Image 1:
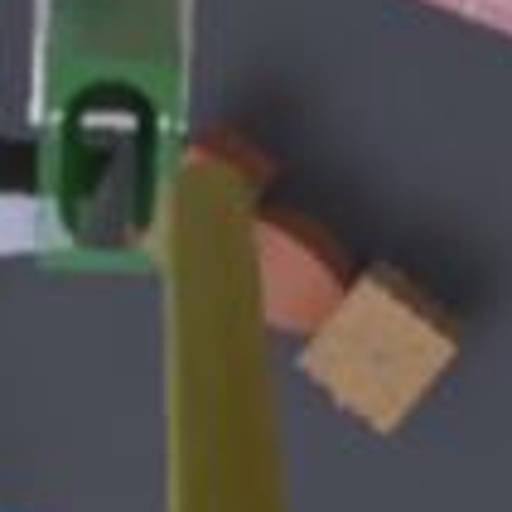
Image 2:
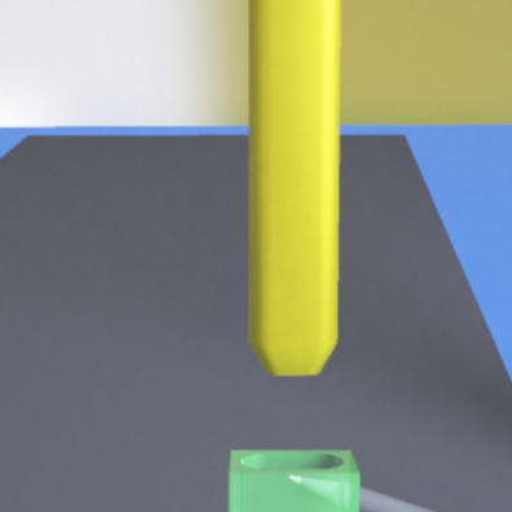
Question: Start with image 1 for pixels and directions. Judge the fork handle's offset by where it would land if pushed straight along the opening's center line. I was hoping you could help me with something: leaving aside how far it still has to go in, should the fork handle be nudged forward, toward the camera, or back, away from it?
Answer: forward

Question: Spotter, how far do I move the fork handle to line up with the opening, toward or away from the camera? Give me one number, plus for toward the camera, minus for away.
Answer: +0.7 mm

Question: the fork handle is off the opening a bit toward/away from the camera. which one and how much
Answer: away, 0.7 mm

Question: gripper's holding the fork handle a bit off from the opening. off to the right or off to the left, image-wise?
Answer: to the right
